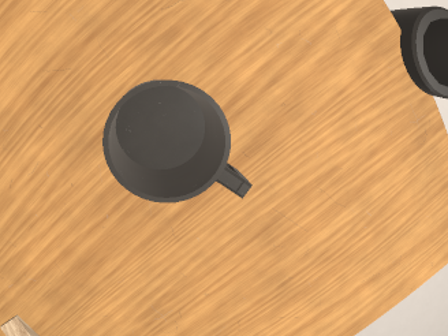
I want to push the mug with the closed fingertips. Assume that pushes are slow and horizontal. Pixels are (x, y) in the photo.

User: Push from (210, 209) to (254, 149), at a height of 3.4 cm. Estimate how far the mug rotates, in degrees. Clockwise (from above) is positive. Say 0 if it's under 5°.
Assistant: -34

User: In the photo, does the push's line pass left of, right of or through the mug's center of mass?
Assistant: Right of it

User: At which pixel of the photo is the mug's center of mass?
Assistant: (170, 136)
